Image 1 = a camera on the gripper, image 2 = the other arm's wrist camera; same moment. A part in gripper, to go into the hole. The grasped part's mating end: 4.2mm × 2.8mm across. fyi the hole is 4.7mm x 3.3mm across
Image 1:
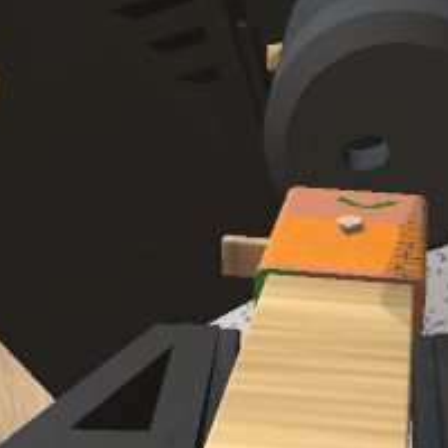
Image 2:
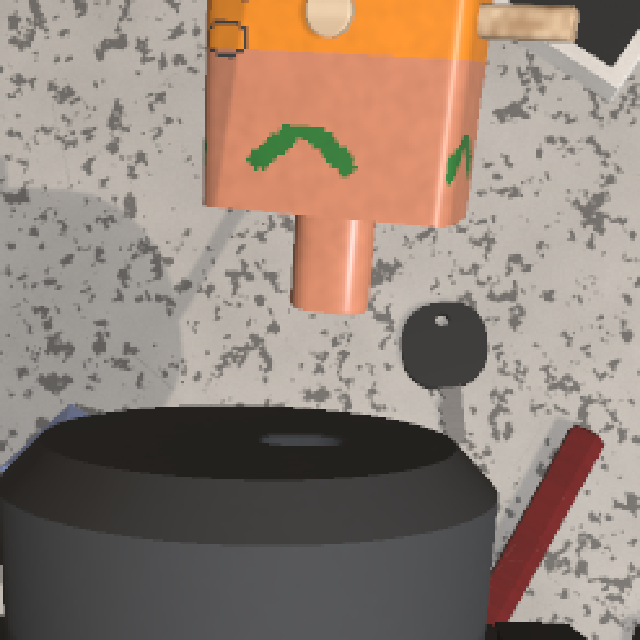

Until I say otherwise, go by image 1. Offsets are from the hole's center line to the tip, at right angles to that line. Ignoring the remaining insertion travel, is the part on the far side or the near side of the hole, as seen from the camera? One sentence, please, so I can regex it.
It is on the far side.
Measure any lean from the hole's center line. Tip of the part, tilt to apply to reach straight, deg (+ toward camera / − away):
7°
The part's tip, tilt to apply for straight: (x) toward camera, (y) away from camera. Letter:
x
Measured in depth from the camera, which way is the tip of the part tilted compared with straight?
Away from the camera
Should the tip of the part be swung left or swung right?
It should be swung left.
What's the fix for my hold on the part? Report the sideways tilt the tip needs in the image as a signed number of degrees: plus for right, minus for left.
-3°
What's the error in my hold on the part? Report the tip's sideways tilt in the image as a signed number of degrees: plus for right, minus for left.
3°
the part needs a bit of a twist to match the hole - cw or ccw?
ccw
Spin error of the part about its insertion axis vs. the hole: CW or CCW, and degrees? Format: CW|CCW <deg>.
CW 19
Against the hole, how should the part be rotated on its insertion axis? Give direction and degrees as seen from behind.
Anticlockwise 19°
